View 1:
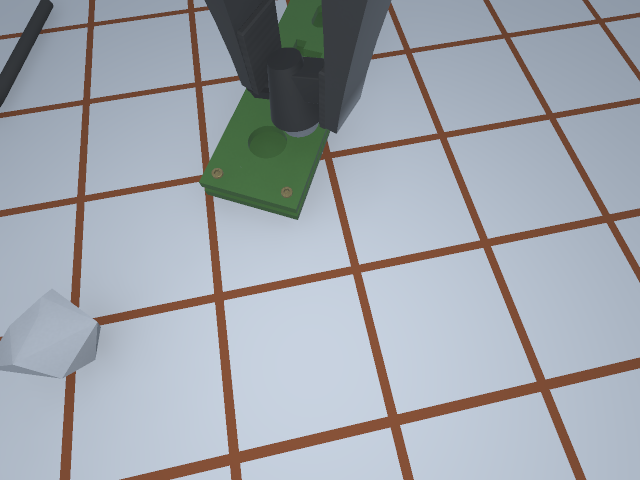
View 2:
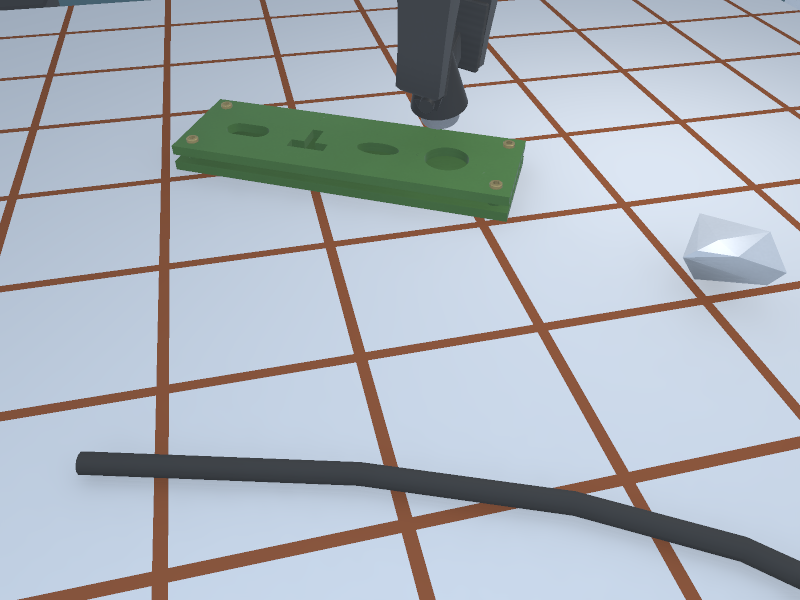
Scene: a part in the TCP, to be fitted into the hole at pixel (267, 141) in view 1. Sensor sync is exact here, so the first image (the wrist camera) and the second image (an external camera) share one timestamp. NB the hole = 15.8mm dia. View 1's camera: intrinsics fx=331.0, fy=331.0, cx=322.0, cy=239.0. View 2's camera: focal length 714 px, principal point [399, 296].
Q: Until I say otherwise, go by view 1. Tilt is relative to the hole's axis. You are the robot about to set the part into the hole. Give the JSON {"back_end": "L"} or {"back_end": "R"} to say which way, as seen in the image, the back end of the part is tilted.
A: {"back_end": "L"}
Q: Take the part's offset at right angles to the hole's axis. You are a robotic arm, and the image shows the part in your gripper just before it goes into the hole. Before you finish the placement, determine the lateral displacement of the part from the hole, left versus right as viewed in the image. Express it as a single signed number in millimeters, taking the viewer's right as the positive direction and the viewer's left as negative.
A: +14.1 mm
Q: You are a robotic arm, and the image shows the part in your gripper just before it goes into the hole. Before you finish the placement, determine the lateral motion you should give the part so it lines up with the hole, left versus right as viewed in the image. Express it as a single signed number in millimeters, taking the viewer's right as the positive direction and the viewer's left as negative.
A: -14.1 mm
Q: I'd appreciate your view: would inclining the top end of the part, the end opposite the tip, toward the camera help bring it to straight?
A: Yes
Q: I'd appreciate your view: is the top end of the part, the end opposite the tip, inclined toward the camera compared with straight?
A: No
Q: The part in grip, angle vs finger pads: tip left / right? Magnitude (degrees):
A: Right, 13°
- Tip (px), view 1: [301, 124]
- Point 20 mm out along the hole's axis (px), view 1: [258, 105]
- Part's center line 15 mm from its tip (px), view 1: [292, 90]
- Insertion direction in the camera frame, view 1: [0.00, 0.35, 0.94]
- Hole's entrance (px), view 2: [446, 158]
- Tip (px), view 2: [440, 118]
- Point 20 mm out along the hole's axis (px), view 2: [449, 105]
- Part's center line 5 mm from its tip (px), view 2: [439, 106]
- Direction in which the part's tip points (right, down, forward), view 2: [0.10, 0.65, 0.75]
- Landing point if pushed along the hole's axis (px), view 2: [439, 139]
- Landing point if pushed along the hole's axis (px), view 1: [302, 138]
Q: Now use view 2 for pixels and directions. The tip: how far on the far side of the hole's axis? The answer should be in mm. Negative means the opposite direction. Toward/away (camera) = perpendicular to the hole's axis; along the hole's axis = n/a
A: 13.8
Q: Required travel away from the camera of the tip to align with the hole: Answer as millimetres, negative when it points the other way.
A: -13.8
